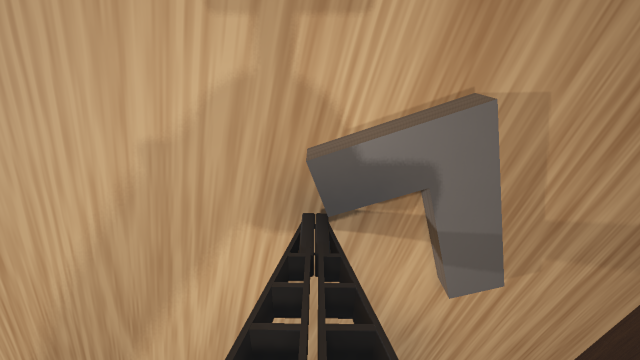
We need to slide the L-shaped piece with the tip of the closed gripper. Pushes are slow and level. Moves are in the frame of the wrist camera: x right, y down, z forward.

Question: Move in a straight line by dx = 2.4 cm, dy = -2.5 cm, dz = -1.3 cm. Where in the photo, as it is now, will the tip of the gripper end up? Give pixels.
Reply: (368, 170)

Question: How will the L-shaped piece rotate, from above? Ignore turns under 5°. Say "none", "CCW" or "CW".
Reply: CW
